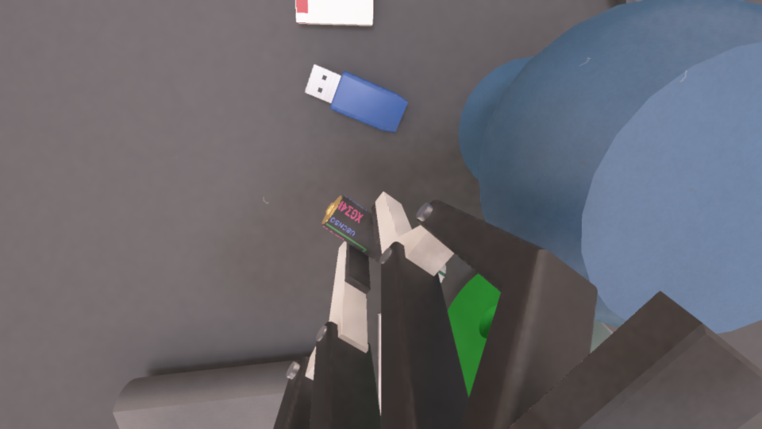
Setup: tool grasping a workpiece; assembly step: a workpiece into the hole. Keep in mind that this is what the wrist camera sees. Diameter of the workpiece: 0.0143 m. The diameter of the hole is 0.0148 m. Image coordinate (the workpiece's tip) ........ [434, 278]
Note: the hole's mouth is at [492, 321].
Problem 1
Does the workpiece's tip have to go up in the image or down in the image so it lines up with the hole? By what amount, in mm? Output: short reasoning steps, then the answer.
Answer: Tip at [434, 278], hole at [492, 321]
Gap along the axis ≈ 30.2 mm
Pushed straight in, it lands at [489, 315]
Its miss has a component of 4.1 px up in the image
Scale that way ≈ 2.41 px/mm
Offset = 4.1 / 2.41 = 1.7 mm
So: down, 1.7 mm
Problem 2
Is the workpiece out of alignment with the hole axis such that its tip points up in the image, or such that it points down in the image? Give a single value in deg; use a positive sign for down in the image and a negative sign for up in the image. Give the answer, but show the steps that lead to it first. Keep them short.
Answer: Tip at [434, 278]
50 mm back along its center line: [331, 209]
If it were straight, that would be at [331, 209]
The difference has a component of 0.3 px up in the image
At about 2.7 px/mm, that's 0.3 / 2.7 = 0.1 mm
Its rear end leans asin(0.1 / 50) = 0° that way
So: 0
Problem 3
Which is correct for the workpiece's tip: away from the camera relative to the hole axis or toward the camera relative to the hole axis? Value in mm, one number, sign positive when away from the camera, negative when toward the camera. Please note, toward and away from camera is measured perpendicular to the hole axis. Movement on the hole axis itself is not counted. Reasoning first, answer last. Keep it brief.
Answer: Tip at [434, 278], hole at [492, 321]
Gap along the axis ≈ 30.2 mm
Pushed straight in, it lands at [489, 315]
Its miss has a component of 5.6 px away from the camera
Scale that way ≈ 1.48 px/mm
Offset = 5.6 / 1.48 = 3.8 mm
So: 3.8
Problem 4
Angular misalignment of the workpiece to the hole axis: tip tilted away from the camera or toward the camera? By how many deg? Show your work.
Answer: If it were straight, the workpiece would be seen about 64° from end-on
It's seen about 64° from end-on
Its rear end leans 64 - 64 = 0°
So: 0 degrees
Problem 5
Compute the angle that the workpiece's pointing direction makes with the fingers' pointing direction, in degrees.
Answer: 90 degrees
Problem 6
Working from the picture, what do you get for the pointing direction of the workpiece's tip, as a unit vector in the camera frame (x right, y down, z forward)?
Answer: [0.80, 0.55, 0.24]
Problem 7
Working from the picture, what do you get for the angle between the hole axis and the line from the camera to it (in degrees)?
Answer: 55 degrees
